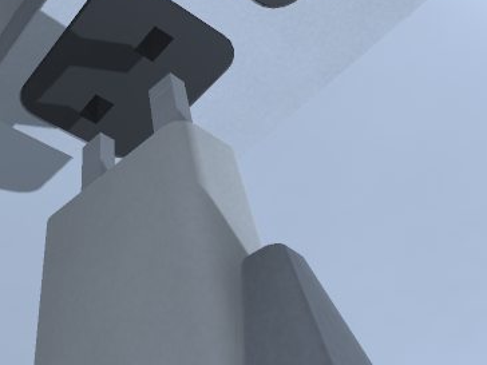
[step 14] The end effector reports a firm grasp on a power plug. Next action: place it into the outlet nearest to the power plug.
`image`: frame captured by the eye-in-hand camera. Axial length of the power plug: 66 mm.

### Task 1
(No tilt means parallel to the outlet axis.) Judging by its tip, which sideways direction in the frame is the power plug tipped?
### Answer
Left
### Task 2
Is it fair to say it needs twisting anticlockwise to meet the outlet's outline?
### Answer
Yes
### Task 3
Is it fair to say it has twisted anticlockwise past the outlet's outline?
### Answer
No
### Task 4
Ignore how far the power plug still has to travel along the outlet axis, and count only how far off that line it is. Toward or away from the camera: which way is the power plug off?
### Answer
Away from the camera
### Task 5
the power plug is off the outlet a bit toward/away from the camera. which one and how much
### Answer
away, 4.9 mm
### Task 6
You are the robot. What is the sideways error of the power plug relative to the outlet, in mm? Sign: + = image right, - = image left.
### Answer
+1.5 mm
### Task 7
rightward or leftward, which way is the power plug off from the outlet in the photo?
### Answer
rightward
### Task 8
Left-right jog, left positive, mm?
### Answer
1.5 mm
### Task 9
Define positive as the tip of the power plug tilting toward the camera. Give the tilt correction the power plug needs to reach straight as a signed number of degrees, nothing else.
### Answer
-4.3
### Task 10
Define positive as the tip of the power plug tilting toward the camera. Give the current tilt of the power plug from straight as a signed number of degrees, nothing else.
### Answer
4.3
